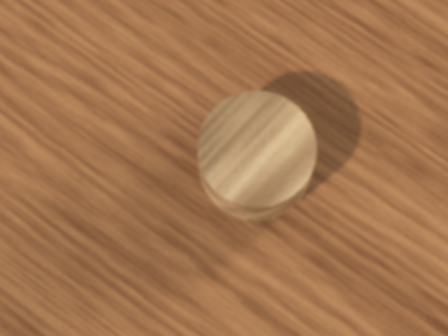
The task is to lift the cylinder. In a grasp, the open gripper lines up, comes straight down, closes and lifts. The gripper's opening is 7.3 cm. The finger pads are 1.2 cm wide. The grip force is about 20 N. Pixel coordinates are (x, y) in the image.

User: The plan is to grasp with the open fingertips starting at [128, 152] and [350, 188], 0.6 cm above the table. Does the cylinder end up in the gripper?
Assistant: Yes.
